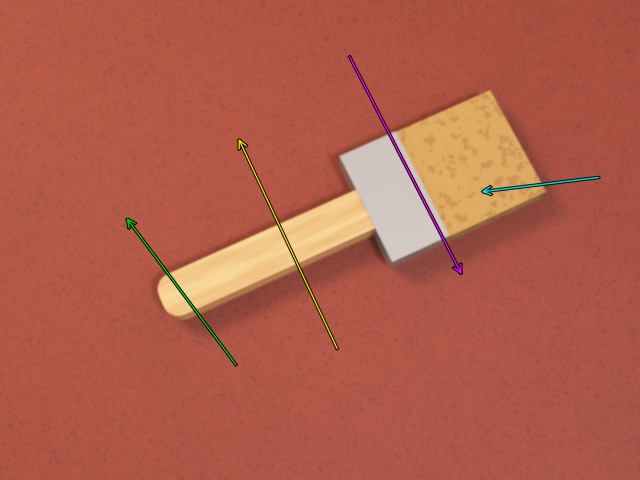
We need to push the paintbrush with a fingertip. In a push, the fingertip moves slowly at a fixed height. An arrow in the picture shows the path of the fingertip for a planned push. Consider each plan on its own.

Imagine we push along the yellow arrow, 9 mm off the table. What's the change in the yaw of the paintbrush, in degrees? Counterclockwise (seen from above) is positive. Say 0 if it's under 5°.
-48

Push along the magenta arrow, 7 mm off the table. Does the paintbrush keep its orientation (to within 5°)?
No

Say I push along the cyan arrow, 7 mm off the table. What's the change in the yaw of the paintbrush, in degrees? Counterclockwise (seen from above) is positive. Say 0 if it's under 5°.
0
